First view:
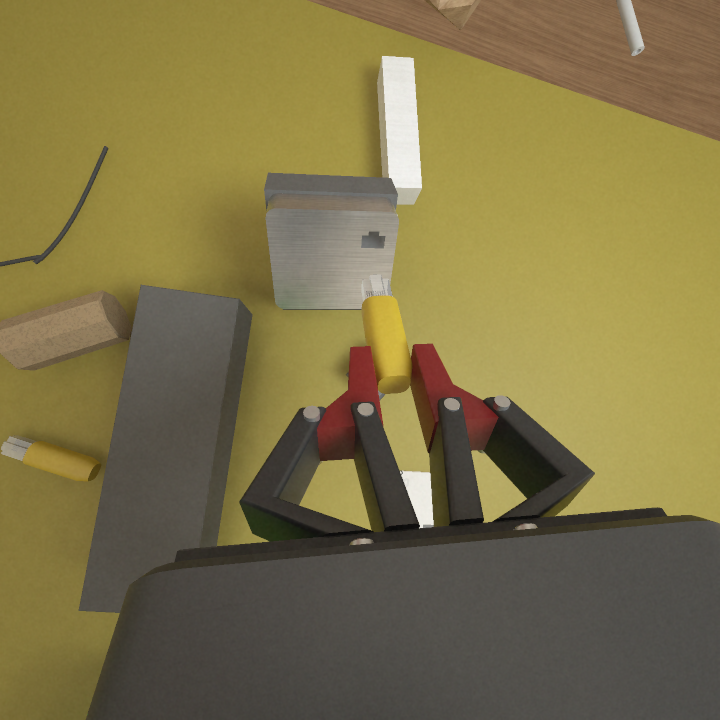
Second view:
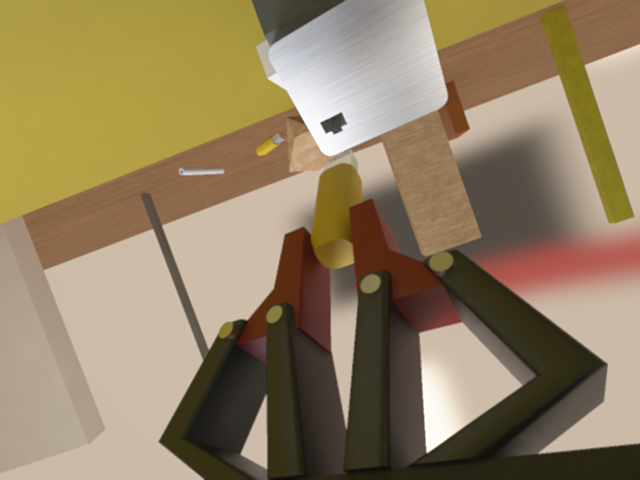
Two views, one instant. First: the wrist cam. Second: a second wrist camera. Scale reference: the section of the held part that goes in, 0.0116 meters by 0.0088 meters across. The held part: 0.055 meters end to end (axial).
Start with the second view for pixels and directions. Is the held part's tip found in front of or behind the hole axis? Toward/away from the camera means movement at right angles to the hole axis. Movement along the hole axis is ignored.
In front
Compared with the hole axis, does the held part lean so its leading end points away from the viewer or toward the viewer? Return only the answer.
Away
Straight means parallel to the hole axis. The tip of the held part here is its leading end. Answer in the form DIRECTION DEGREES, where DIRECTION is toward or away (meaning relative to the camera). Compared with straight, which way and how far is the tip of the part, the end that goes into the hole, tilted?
away 4
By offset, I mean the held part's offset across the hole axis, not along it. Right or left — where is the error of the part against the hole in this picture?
Right
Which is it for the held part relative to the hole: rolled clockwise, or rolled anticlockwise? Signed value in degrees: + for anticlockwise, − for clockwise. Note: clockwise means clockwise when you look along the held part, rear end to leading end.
2
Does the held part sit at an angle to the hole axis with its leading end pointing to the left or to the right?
Right
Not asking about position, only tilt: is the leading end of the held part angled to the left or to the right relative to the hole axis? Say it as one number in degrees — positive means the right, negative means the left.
3
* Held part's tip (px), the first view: [374, 284]
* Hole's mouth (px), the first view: [373, 242]
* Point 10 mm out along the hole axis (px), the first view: [375, 251]
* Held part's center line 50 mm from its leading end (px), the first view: [392, 374]
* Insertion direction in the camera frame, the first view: [-0.10, -0.70, 0.70]
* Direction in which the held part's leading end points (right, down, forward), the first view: [-0.11, -0.76, 0.64]
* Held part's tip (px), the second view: [341, 161]
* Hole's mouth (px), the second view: [333, 123]
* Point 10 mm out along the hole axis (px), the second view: [333, 133]
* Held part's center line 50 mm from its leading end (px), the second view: [337, 243]
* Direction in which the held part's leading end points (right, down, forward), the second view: [0.07, -0.66, 0.75]
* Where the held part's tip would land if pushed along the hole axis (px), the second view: [339, 119]
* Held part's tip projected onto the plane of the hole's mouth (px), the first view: [366, 243]
